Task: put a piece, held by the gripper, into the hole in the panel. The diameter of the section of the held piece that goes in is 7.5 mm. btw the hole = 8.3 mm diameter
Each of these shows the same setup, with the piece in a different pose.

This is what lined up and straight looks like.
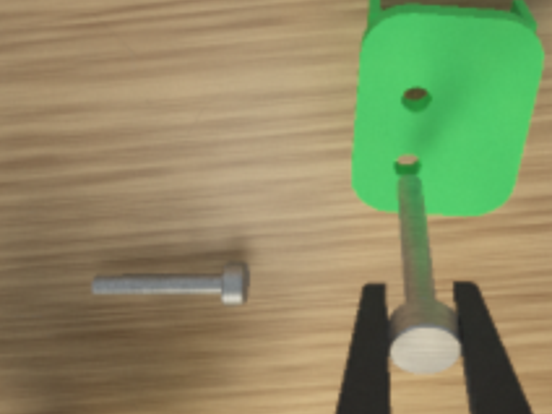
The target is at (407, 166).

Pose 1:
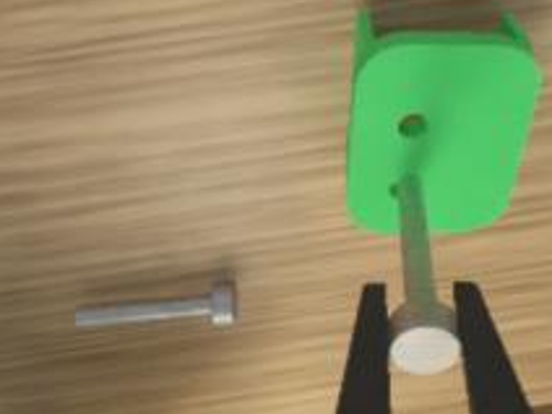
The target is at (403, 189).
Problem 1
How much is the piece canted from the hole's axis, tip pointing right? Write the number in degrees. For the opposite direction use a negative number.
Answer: 5
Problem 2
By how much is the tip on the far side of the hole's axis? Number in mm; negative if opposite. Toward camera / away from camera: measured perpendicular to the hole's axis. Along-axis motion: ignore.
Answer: -4.5

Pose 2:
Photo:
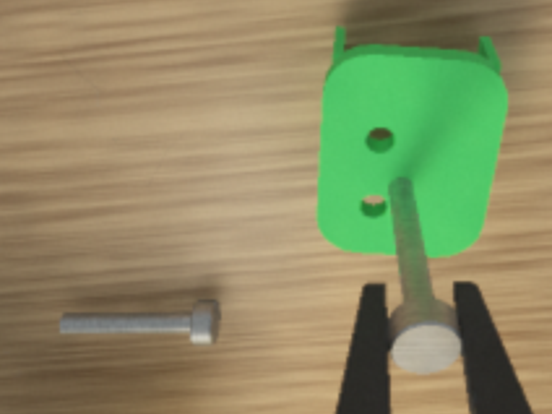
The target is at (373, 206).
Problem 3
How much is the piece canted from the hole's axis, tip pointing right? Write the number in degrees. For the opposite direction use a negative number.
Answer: -3
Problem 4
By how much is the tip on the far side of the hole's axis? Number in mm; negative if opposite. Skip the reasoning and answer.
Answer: -7.3

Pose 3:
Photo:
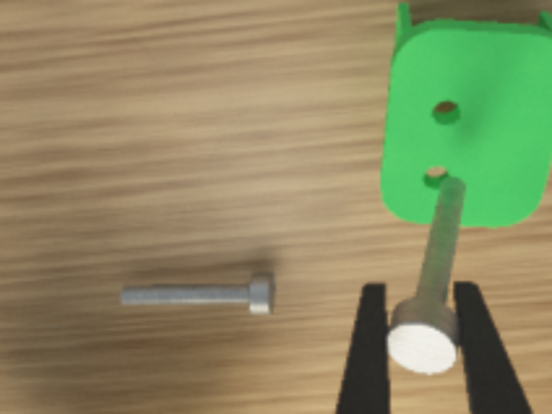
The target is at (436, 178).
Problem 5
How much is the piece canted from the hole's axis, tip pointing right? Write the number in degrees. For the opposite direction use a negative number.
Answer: 14
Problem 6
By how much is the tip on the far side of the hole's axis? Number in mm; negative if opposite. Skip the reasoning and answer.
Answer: -3.9

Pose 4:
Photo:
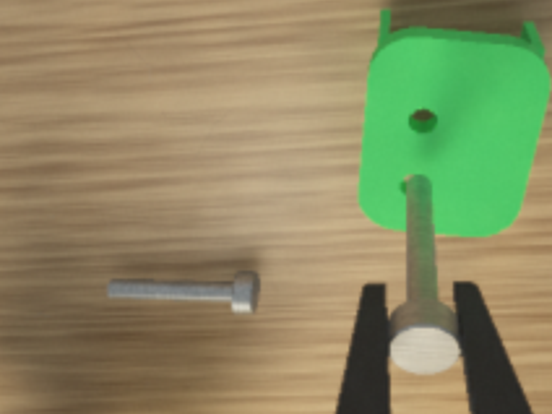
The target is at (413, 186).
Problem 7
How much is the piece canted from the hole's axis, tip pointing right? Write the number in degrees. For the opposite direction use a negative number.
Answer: 0
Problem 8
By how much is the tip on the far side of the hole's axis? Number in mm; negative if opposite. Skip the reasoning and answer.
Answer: -6.2

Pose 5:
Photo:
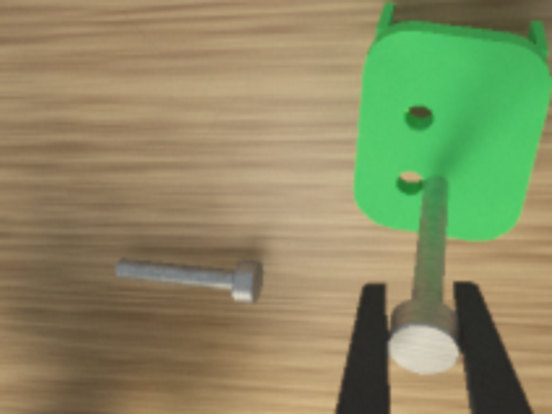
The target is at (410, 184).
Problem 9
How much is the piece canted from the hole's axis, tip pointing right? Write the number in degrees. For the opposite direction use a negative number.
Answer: 0
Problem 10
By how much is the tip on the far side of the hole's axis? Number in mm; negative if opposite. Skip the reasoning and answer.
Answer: -3.4

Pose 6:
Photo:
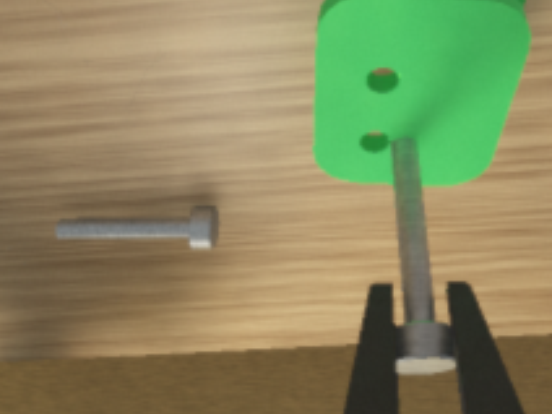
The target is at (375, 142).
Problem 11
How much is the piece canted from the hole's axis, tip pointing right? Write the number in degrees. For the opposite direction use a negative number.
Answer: -2

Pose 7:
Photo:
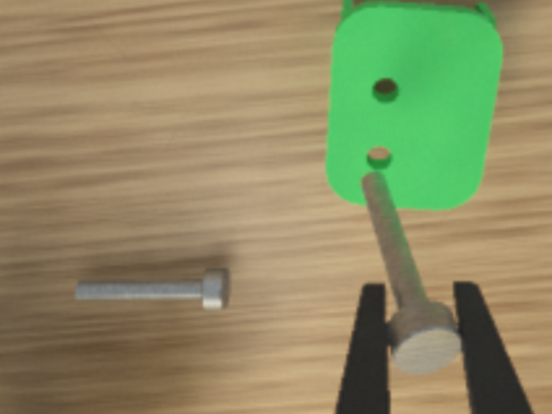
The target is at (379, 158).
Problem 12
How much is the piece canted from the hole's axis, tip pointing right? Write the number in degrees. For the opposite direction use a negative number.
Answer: -11
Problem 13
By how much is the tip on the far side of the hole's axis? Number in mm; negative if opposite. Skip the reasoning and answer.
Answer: -3.7
